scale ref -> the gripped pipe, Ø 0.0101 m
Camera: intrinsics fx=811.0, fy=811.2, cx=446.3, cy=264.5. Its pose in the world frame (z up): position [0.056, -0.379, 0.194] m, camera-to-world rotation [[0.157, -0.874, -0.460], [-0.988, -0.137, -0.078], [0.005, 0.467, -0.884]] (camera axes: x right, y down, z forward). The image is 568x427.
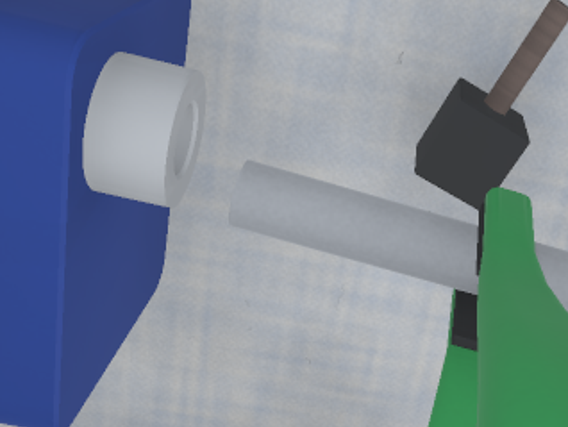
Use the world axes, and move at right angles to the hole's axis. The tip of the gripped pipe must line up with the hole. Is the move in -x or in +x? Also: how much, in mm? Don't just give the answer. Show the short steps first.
Move down in the image ≈ -5.9 mm, along [-0.91, 0.08, 0.41]
Move away from the camera ≈ 8.1 mm, along [-0.40, 0.04, -0.91]
x: -5.9 × -0.91 + 8.1 × -0.4 = 2.1 mm
Answer: 2.1 mm +x

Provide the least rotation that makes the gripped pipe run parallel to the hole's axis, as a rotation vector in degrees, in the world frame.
[3, 0, 2]

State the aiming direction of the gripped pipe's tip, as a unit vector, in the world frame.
[0.13, 0.99, -0.05]

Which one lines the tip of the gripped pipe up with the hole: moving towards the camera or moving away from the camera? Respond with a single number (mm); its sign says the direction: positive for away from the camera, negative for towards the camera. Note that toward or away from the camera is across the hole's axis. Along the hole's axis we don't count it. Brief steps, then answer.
Tip at (239, 192), hole at (186, 140)
Gap along the axis ≈ 10.7 mm
Pushed straight in, it lands at (166, 176)
Its miss has a component of 12.5 px towards the camera
Scale that way ≈ 1.55 px/mm
Offset = 12.5 / 1.55 = 8.1 mm
Answer: 8.1

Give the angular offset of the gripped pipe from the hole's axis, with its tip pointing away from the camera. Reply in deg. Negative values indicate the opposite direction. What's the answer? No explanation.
2

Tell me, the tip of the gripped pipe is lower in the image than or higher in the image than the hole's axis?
Lower

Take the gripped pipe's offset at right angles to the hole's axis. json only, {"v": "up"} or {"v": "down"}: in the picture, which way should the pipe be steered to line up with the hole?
{"v": "up"}

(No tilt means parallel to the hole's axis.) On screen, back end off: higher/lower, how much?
Lower, 3°

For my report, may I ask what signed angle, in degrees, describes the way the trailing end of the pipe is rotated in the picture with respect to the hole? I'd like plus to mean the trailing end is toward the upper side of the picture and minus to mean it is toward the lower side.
-3°
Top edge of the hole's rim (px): (194, 104)
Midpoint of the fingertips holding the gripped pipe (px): (490, 244)
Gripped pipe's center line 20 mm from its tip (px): (371, 230)
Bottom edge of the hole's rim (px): (179, 175)
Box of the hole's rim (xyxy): [175, 103, 197, 175]
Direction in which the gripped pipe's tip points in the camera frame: [-0.96, -0.27, -0.09]
